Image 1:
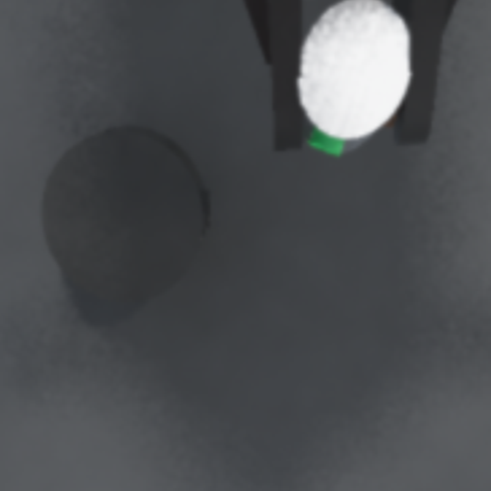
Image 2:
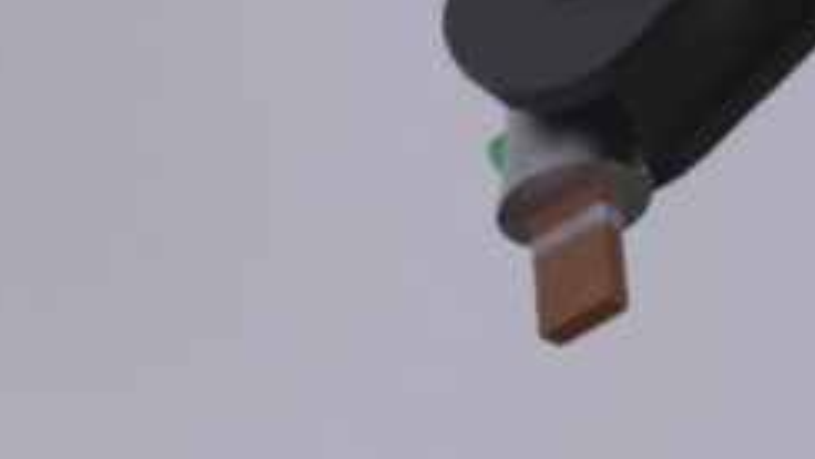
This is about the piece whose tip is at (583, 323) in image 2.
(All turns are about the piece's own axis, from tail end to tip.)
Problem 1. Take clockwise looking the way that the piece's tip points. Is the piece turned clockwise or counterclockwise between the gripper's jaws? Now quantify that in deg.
Clockwise, 22°
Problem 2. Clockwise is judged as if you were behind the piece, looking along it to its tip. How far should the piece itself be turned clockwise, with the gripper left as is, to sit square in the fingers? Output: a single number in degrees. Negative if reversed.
-22
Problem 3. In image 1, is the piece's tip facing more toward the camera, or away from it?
Away
